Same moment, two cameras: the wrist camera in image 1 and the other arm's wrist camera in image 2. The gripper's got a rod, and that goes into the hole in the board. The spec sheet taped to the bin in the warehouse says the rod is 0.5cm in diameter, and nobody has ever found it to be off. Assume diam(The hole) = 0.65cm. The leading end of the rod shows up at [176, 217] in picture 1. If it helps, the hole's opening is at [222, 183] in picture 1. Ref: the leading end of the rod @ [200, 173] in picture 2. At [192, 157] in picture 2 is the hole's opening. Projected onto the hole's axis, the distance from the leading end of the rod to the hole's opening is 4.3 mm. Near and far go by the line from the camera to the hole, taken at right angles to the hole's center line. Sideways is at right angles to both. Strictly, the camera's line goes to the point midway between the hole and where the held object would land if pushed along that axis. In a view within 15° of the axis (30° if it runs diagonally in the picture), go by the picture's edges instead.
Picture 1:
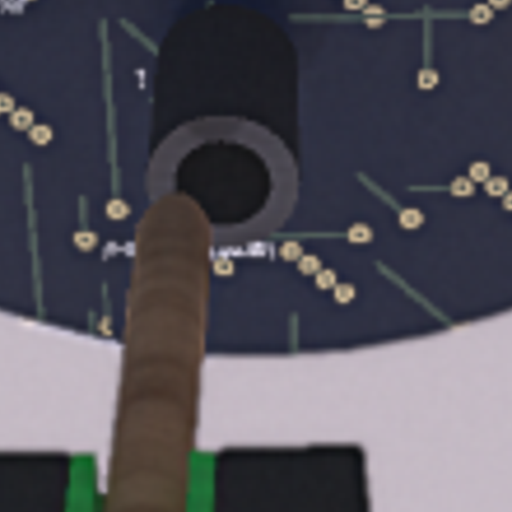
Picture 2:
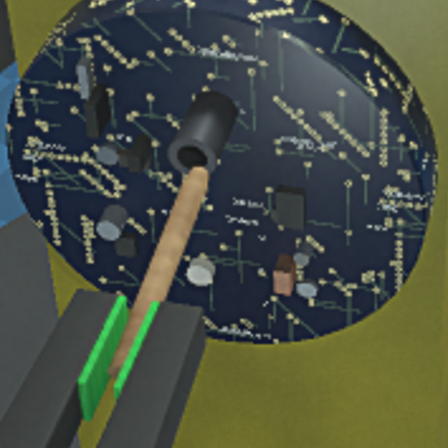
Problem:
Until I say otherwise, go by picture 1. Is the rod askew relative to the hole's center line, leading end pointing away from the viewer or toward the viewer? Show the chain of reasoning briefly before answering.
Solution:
If it were straight, the rod would be seen about 31° from end-on
It's seen about 24° from end-on
Its rear end leans 31 - 24 = 7° toward the viewer, so its leading end points away from the viewer
Answer: away
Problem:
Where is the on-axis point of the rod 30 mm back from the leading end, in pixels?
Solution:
[155, 433]
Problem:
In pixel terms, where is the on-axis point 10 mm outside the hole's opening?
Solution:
[219, 261]
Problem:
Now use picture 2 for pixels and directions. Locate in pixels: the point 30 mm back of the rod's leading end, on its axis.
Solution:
[155, 287]
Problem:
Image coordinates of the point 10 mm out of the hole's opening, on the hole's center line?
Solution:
[177, 189]
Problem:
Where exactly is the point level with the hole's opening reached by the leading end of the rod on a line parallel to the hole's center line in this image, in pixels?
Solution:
[206, 159]
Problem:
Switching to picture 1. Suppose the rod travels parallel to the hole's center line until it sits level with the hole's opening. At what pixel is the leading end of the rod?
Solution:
[178, 184]
